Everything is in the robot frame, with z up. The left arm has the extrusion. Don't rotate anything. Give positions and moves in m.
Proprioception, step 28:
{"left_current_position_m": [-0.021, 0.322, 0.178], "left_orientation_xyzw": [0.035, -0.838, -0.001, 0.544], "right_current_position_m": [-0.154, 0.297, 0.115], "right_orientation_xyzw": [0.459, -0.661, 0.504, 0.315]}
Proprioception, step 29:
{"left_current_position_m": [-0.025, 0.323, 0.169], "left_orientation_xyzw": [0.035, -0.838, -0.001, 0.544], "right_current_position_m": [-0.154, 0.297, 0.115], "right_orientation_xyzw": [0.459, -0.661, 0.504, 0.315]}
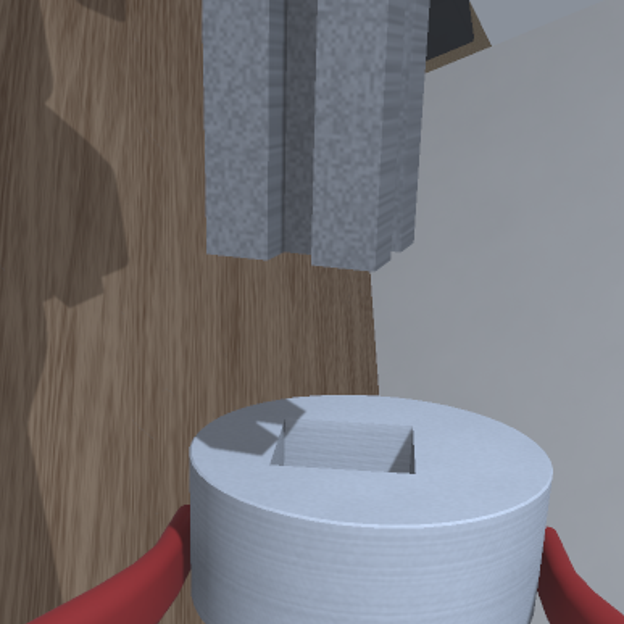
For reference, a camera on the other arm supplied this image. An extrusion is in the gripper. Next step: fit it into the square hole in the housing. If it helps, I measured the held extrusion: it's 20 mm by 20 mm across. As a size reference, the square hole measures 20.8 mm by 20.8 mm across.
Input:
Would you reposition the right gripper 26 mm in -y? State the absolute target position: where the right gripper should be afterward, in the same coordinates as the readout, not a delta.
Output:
[-0.154, 0.271, 0.115]
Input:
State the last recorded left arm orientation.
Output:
[0.035, -0.838, -0.001, 0.544]
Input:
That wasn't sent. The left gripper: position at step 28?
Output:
[-0.021, 0.322, 0.178]
